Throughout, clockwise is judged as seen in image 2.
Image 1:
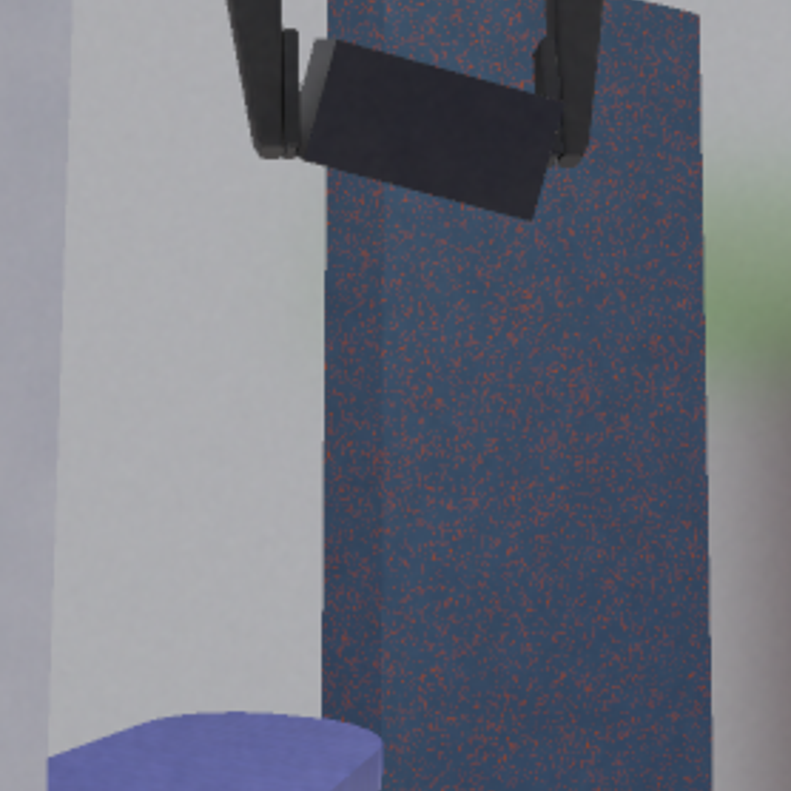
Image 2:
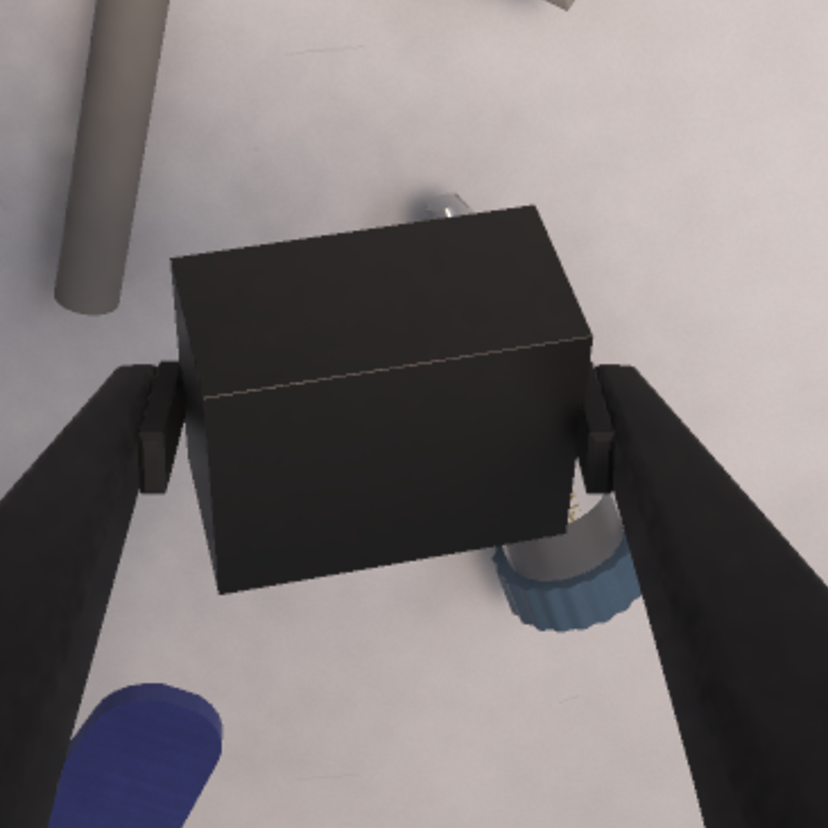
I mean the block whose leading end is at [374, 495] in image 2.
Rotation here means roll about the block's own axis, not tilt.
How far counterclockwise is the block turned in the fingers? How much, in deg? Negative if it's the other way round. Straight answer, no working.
13
